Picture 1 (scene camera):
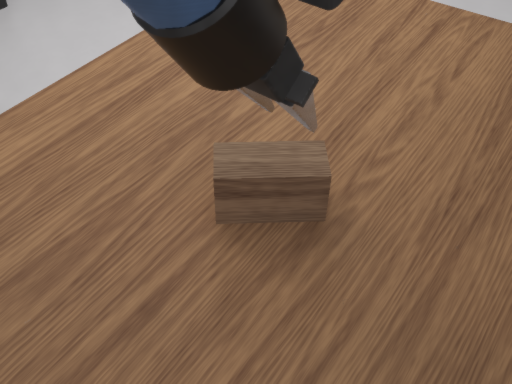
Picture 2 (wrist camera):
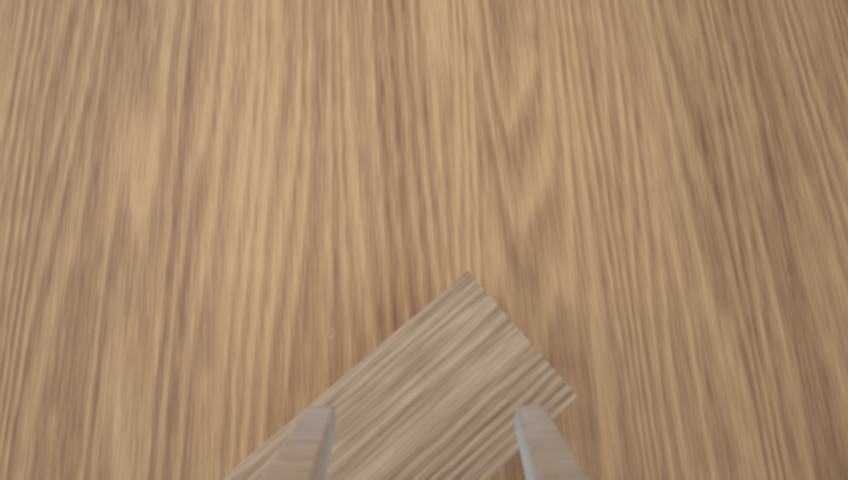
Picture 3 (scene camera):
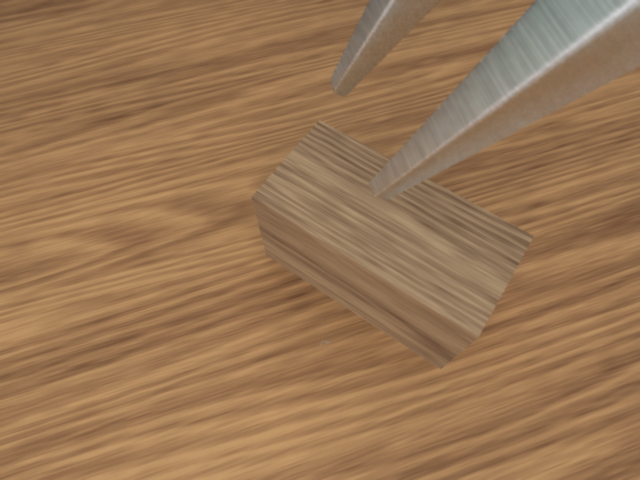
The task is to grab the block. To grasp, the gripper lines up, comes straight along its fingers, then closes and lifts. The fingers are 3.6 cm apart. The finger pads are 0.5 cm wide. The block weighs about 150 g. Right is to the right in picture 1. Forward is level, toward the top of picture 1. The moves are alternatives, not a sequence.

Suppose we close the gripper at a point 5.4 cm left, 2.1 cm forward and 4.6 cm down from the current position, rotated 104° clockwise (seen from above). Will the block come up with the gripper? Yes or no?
No

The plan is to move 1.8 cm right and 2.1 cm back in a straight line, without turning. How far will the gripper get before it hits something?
All the way

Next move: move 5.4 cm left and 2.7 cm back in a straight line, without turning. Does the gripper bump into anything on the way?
No.
